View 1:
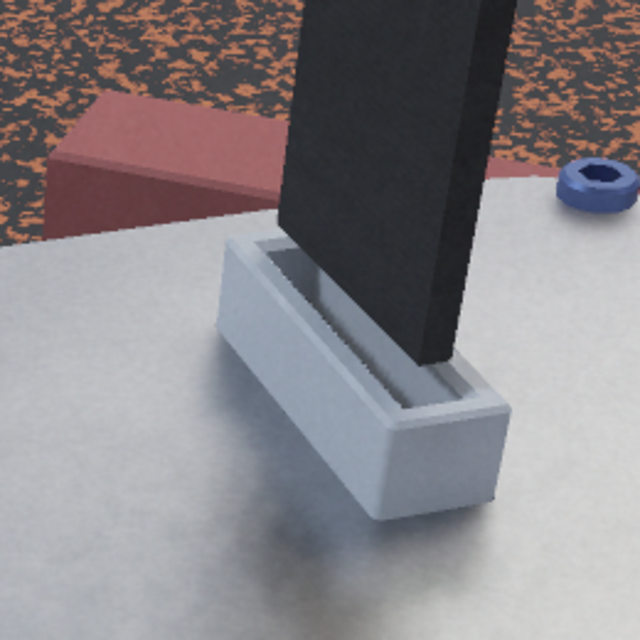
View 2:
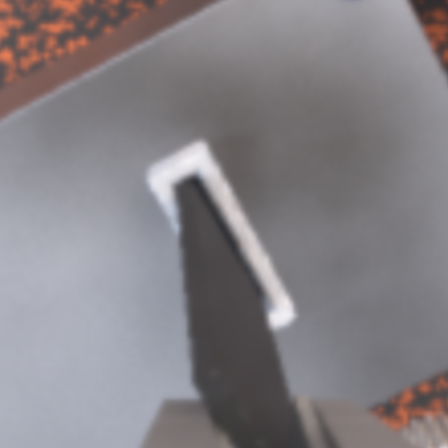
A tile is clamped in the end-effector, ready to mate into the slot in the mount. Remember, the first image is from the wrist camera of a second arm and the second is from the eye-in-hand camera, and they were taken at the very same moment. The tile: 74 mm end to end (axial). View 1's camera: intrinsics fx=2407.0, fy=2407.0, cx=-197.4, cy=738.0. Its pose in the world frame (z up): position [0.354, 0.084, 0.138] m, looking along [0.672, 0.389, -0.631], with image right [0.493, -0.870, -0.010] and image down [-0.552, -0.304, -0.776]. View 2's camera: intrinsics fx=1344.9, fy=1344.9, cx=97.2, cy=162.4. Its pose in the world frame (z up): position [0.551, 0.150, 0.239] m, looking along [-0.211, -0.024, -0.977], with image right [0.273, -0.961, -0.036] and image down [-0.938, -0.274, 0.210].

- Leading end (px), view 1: (359, 291)
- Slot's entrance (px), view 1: (361, 315)
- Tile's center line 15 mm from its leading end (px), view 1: (390, 90)
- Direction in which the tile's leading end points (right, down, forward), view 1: [0.01, 0.78, 0.63]
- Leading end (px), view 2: (220, 248)
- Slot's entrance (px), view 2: (223, 250)
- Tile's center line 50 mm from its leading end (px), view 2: (246, 377)
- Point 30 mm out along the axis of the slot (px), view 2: (236, 318)
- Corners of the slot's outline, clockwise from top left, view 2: (170, 187), (198, 172), (274, 312), (247, 326)
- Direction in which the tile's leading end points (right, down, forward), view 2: [0.04, -0.21, 0.98]
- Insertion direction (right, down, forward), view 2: [0.04, -0.21, 0.98]
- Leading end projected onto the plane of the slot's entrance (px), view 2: (220, 245)
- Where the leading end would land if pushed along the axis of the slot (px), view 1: (356, 309)
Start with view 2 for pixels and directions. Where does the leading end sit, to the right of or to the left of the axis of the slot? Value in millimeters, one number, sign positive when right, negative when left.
-0.2
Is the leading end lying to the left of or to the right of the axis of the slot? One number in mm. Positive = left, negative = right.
0.2
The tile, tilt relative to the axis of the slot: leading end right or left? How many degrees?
0 degrees
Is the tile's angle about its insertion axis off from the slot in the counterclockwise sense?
Yes.
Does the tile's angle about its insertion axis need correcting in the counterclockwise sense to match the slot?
No.
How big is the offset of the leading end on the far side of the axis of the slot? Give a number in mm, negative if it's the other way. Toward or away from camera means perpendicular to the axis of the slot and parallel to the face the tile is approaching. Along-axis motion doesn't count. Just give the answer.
-0.7
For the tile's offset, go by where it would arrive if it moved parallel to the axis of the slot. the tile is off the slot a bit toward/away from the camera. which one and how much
toward, 0.7 mm
